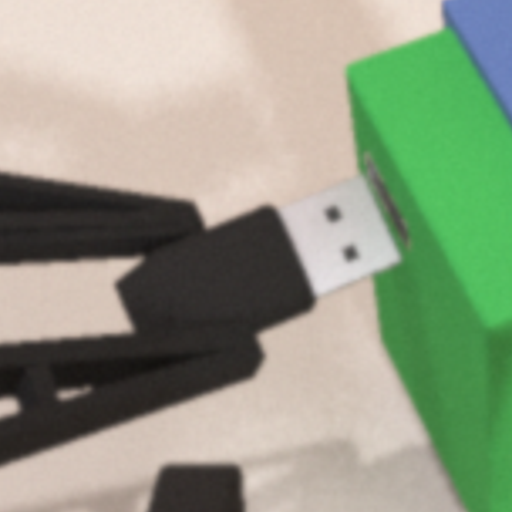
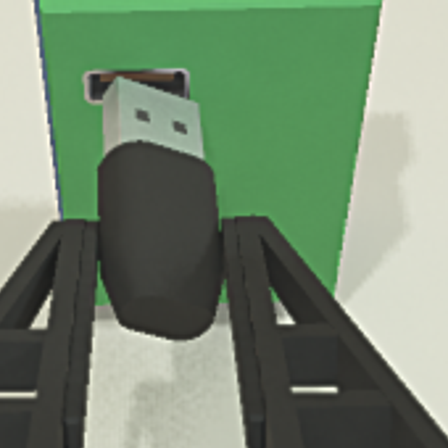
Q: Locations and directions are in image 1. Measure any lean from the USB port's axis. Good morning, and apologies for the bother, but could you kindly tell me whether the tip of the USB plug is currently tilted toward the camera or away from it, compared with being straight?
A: Away
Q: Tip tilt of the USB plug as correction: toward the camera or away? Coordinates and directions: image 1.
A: As correction, the tip should be tilted 1.6° toward the camera.
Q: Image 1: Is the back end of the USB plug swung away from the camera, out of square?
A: No
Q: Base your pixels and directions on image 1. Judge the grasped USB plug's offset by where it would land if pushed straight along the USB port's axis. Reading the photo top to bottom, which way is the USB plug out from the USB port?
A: Toward the bottom
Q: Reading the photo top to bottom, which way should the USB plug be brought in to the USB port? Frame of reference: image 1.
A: Toward the top
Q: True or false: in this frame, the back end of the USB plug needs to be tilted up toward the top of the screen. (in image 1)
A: True
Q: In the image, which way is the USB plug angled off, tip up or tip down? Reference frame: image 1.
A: Tip up
